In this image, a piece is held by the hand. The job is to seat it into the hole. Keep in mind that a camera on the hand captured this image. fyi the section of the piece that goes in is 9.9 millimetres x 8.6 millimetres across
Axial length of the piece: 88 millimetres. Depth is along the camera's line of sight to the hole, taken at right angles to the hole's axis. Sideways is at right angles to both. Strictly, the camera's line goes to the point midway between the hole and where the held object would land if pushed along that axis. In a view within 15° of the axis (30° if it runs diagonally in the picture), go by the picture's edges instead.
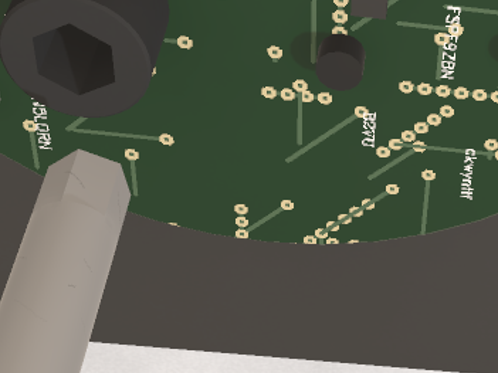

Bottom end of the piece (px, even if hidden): (91, 177)
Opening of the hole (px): (74, 60)
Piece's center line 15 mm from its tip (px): (63, 263)
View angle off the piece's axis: 43 degrees
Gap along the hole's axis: 0.0114 m
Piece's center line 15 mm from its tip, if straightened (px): (62, 263)
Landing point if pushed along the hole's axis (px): (110, 119)

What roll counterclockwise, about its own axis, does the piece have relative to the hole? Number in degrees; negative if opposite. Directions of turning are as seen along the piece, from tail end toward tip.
10

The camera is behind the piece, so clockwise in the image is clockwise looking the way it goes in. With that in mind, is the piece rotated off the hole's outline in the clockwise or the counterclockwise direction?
It's rotated off in the counterclockwise direction.

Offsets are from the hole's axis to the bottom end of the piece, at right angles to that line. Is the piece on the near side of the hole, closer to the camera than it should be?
No

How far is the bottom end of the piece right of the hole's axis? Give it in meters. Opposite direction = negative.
0.0063
